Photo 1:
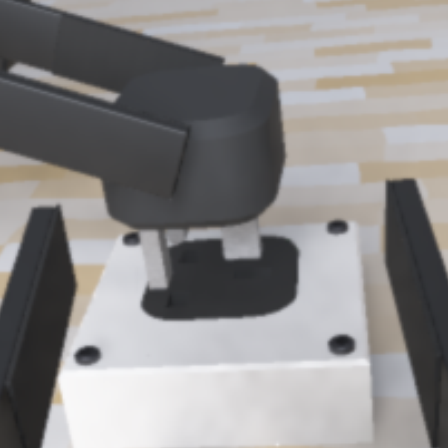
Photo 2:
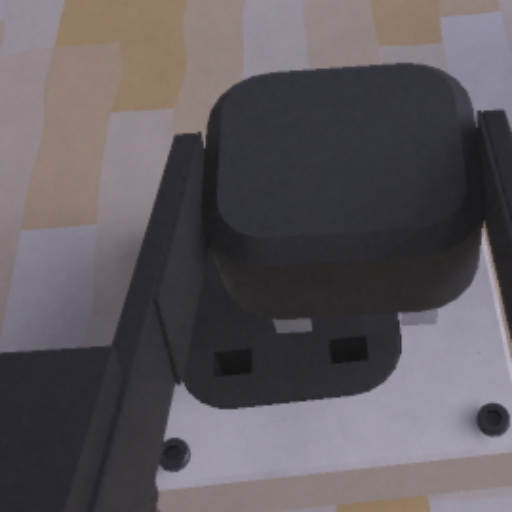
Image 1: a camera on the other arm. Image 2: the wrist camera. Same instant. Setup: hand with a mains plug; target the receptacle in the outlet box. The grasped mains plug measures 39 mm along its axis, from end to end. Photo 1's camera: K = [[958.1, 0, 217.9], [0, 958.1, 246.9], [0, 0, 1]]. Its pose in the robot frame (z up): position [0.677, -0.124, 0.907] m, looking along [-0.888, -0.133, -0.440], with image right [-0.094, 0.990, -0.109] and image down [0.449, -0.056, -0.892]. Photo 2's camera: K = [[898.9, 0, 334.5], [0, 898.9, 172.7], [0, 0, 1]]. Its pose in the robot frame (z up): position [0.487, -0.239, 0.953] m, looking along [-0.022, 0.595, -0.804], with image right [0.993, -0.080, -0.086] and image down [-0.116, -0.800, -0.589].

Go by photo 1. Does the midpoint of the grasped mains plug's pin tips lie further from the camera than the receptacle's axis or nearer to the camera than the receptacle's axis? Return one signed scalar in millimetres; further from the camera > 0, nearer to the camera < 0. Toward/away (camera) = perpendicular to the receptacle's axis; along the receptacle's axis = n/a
-13.8

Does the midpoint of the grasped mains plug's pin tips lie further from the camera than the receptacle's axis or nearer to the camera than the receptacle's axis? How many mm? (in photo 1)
Nearer, 13.8 mm

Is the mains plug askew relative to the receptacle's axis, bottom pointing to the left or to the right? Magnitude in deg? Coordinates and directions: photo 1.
Right, 1.2°

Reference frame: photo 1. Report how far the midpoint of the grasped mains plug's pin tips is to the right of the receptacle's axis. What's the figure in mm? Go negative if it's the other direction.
-2.1

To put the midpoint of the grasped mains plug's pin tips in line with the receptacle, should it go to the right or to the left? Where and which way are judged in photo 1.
Right

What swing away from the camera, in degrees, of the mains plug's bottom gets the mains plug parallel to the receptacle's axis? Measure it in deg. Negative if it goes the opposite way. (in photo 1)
-0.4

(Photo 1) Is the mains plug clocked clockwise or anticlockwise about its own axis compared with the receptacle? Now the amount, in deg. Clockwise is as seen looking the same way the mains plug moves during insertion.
Clockwise, 3.0°

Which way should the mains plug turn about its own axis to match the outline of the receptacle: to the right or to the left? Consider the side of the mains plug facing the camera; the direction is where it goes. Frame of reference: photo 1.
Right
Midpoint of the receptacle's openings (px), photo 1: (222, 274)
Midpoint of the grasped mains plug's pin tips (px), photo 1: (211, 257)
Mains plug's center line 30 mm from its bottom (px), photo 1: (192, 133)
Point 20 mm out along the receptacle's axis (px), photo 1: (213, 200)
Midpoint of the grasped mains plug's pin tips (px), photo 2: (354, 272)
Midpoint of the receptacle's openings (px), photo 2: (287, 311)
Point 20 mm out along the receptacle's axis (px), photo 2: (273, 259)
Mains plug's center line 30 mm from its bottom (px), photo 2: (343, 180)
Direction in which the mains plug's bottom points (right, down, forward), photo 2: [0.07, 0.57, 0.82]
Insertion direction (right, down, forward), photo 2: [0.09, 0.59, 0.80]
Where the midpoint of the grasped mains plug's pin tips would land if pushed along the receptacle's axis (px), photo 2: (358, 303)
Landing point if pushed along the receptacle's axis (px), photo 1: (217, 303)
